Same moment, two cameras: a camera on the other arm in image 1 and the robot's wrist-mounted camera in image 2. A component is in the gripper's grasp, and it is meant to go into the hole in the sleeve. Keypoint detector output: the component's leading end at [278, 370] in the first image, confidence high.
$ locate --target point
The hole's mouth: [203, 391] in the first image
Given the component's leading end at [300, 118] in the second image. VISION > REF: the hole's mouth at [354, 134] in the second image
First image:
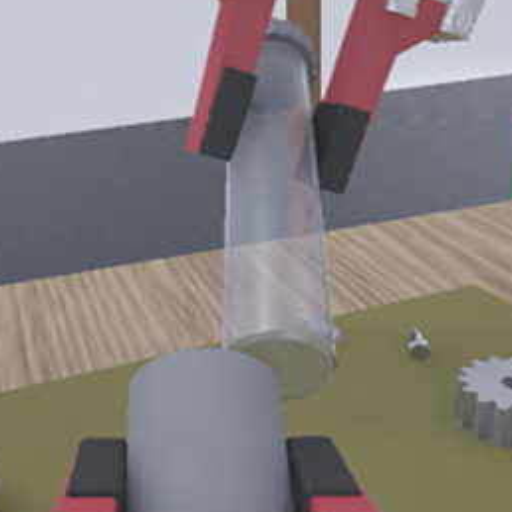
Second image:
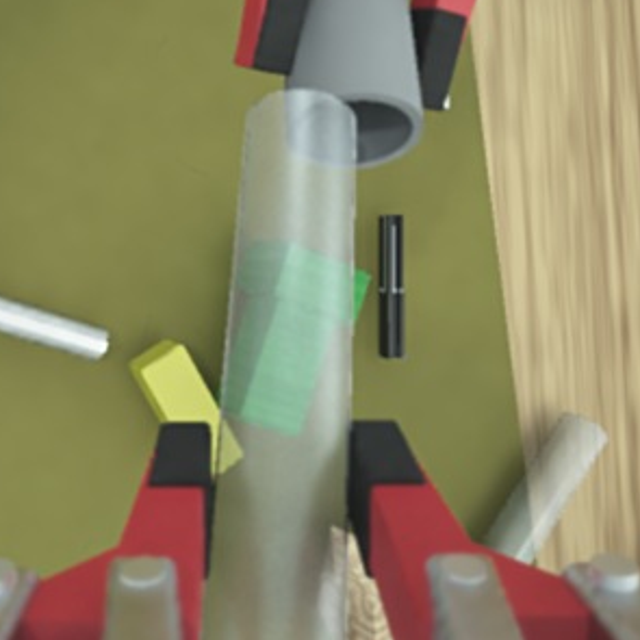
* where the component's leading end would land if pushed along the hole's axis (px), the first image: [280, 379]
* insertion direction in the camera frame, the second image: [-0.01, -0.89, 0.45]
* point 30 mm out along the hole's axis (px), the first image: [197, 266]
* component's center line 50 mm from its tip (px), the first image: [272, 187]
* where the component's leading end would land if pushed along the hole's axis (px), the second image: [300, 110]
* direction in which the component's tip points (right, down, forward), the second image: [0.08, -0.89, 0.44]
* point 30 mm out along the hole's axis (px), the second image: [367, 277]
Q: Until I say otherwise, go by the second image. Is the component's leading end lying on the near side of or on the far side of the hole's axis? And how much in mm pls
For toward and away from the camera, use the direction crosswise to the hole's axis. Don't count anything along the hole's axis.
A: near side, 9.5 mm
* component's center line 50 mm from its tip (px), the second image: [286, 386]
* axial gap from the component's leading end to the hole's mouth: 1.9 mm
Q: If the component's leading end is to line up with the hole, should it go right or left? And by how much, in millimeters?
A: right, 9.7 mm
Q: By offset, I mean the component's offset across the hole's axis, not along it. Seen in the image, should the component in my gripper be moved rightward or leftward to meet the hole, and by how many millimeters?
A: Rightward, 9.7 mm
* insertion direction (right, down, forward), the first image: [-0.01, 0.75, -0.66]
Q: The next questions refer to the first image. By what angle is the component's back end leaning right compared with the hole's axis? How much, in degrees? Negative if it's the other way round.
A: 4
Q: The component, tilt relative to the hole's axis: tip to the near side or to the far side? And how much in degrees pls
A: near side, 3°
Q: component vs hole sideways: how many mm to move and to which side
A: 13.4 mm, left
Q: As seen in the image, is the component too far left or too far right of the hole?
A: Too far right
